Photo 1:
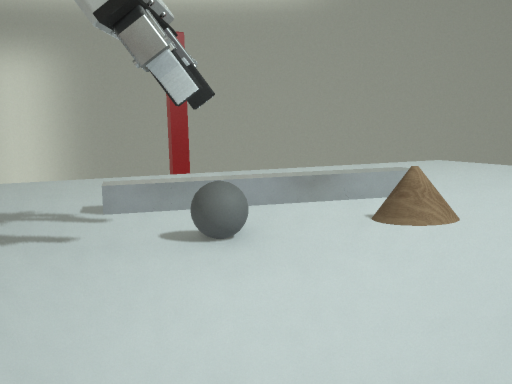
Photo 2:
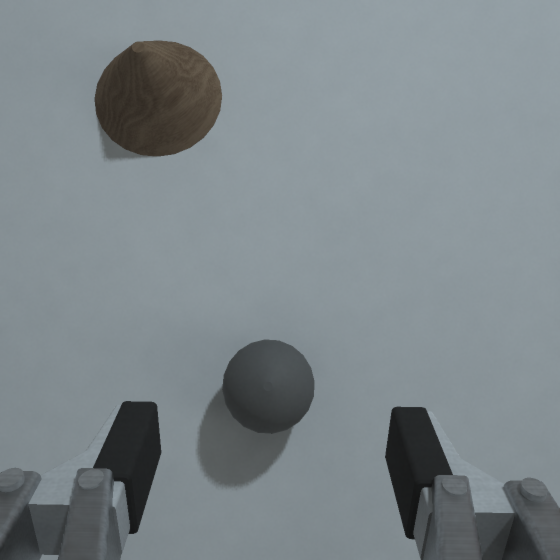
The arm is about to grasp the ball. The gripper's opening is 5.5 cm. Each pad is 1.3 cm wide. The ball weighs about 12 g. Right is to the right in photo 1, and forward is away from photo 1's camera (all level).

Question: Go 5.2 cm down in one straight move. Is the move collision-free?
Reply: Yes
